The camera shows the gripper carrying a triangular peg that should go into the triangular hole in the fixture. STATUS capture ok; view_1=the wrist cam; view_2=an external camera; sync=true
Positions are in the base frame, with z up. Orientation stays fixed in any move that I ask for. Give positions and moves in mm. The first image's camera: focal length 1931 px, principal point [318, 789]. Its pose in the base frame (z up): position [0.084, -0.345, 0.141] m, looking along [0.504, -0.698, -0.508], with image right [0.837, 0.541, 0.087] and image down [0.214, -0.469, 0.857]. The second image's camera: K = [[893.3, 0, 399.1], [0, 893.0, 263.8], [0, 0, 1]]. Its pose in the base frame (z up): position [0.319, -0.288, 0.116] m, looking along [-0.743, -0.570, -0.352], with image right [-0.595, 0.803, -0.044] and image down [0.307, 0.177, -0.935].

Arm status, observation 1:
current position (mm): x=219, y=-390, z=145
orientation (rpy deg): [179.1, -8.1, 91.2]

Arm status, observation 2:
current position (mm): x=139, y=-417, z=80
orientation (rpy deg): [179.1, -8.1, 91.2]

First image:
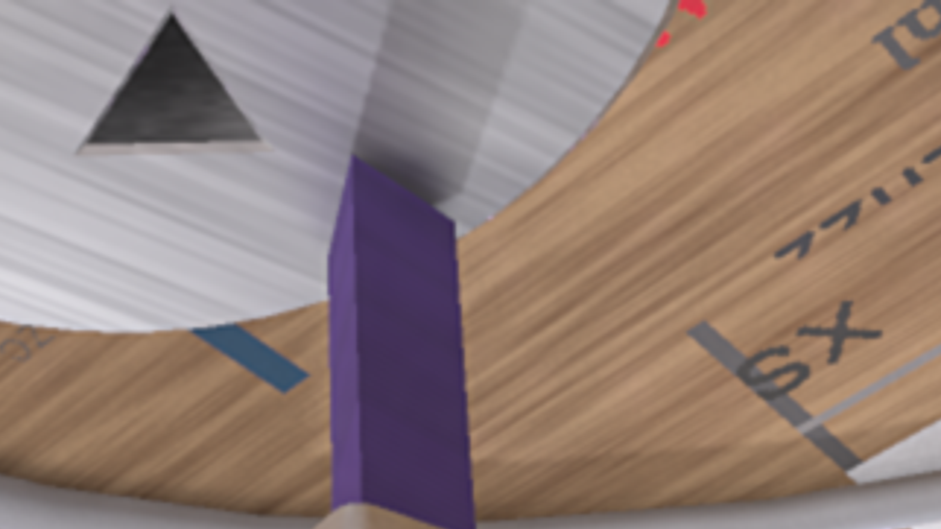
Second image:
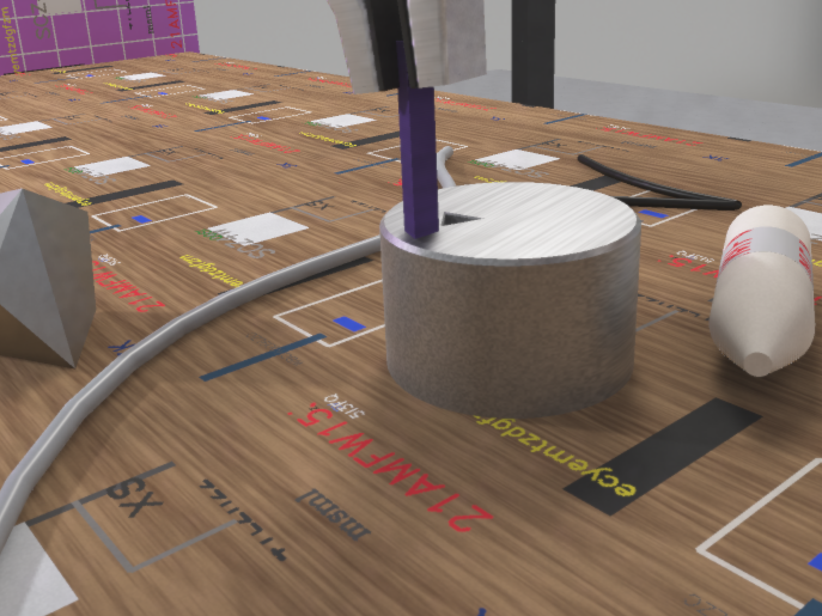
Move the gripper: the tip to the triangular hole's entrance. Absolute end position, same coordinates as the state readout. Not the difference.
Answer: x=123, y=-416, z=80
